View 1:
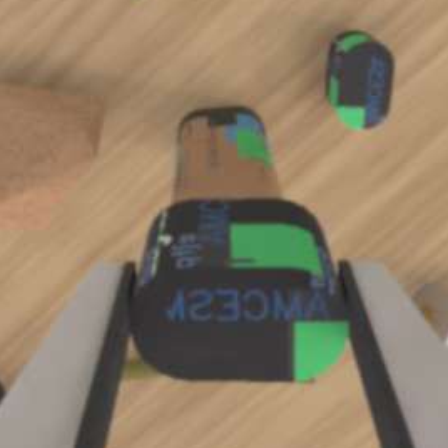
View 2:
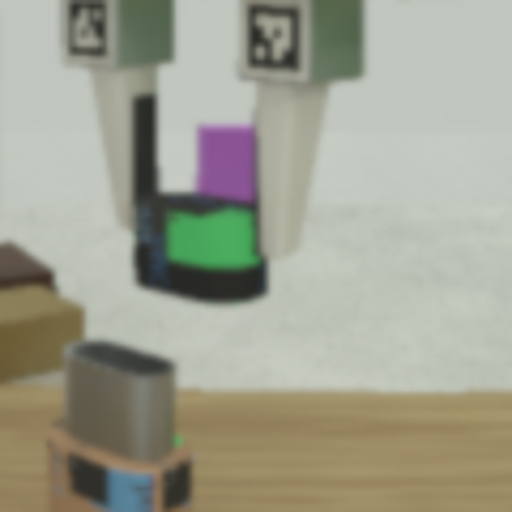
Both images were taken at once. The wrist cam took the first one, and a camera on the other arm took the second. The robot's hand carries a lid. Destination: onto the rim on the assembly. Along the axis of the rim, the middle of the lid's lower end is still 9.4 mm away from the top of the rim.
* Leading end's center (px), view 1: [235, 246]
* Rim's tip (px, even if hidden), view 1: [237, 330]
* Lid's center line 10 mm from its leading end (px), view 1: [236, 286]
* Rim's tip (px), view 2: [119, 357]
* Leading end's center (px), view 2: [200, 287]
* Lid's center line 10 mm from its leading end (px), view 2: [199, 241]
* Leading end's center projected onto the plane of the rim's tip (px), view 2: [198, 329]
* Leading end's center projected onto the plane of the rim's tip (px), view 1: [232, 216]
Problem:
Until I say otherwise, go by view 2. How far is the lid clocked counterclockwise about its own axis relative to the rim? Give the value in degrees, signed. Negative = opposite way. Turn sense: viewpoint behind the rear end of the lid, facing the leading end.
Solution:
-3
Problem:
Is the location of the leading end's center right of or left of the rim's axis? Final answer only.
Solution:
Right
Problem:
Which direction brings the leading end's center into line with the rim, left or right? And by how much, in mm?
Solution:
16 mm left
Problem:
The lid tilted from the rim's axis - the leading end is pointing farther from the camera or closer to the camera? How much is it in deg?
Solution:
1 degree closer
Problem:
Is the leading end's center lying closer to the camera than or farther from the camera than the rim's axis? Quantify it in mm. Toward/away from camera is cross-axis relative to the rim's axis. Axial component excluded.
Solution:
19 mm farther
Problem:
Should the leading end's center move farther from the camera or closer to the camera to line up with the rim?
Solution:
Closer
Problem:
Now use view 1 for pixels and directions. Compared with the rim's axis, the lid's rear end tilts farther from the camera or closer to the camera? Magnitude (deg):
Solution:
1 degree farther
